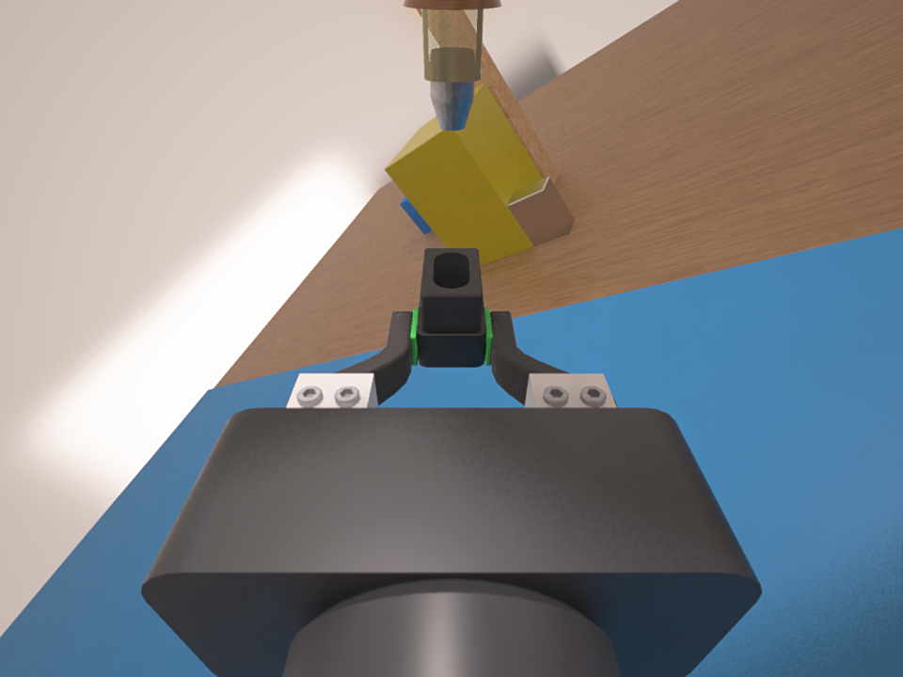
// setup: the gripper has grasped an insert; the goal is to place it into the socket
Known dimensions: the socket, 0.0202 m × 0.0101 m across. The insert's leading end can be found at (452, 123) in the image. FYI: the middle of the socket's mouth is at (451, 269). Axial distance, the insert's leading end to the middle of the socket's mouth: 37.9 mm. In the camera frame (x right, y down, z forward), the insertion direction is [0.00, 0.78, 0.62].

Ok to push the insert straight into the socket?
Yes. It's lined up and straight, so guide it straight in.
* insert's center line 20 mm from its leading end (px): (452, 17)
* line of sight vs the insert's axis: 76 degrees
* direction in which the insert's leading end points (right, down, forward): [0.00, 0.77, 0.63]
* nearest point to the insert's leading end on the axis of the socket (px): (451, 124)
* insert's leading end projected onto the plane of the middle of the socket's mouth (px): (452, 268)
